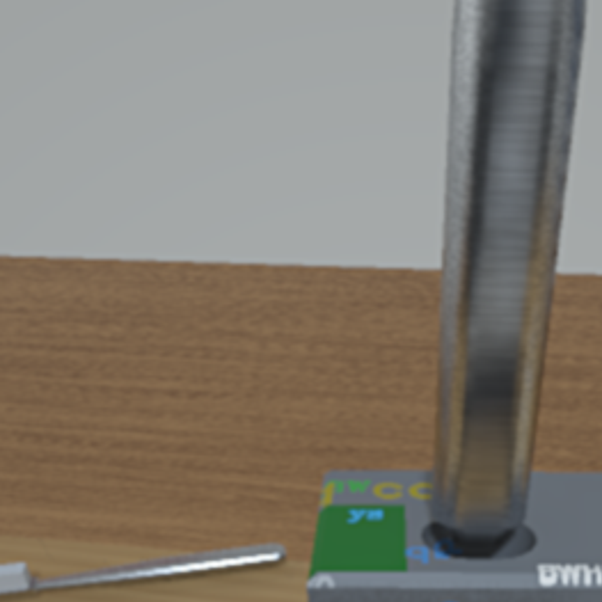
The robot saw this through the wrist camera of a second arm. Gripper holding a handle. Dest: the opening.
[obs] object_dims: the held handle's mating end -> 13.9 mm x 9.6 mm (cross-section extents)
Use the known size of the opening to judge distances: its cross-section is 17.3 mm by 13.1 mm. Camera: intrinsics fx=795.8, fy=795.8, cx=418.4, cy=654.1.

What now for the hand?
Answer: It's lined up and straight, so slide it straight in.
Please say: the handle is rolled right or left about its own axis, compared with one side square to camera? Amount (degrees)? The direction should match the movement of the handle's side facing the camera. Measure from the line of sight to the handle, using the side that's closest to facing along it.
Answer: right, 7.2 degrees
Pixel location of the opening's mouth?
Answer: (478, 536)
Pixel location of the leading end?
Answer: (476, 537)
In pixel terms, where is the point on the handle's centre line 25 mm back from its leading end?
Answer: (490, 367)
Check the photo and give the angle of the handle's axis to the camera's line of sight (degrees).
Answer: 61.2 degrees
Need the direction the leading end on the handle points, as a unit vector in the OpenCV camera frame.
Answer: [-0.03, 0.79, 0.61]
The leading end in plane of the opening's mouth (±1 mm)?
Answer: yes
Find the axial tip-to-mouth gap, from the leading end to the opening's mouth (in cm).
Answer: 0.02 cm
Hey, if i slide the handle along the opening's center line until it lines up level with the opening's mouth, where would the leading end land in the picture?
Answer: (476, 538)
